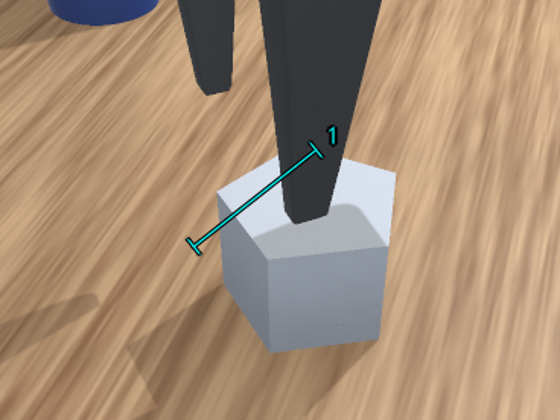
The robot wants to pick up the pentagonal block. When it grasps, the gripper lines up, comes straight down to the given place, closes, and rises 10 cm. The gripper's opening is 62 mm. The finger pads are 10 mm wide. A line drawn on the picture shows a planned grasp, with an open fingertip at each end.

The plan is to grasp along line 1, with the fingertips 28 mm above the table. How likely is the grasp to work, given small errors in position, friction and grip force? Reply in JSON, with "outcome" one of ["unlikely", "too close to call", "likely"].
{"outcome": "likely"}
